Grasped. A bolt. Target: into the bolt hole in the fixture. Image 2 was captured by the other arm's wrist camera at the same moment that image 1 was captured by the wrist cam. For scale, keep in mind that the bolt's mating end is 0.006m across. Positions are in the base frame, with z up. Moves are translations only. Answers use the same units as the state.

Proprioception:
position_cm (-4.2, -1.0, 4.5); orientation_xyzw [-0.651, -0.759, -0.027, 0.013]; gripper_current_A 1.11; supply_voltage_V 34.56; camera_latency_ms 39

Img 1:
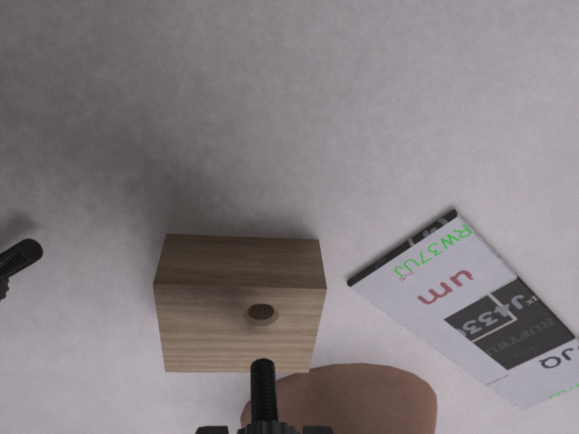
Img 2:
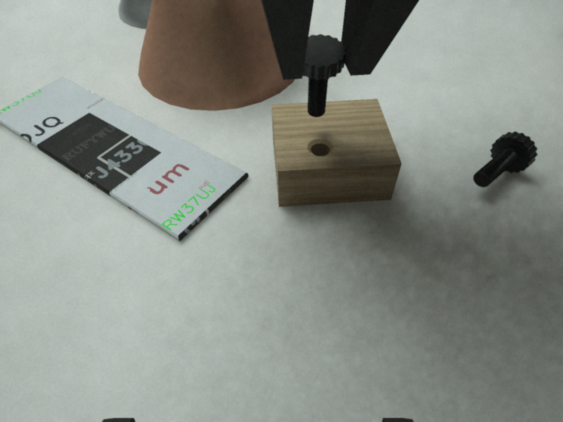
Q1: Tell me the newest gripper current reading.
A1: 1.11 A

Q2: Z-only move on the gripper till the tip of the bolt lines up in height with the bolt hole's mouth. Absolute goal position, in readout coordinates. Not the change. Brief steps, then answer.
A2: Now at (-4.2, -1.0, 4.5)
Move by (0.0, 0.0, -0.9)
x: -4.2 + 0.0 = -4.2
y: -1.0 + 0.0 = -1.0
z: 4.5 - 0.9 = 3.6
Final answer: (-4.2, -1.0, 3.6)
